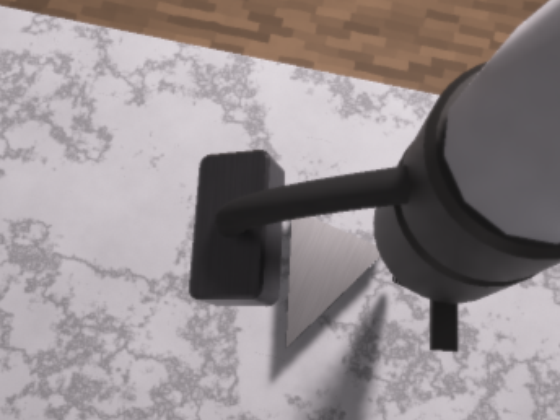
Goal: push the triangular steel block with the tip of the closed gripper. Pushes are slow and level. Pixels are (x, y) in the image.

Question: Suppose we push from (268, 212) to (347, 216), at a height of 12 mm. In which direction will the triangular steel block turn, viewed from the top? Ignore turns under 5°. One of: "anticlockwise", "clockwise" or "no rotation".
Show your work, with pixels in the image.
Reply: In the image, it goes mostly right.
The center of mass is at (320, 270).
The push's line passes above the center of mass.
Pushing right, above the center of mass, turns it clockwise.
Answer: clockwise
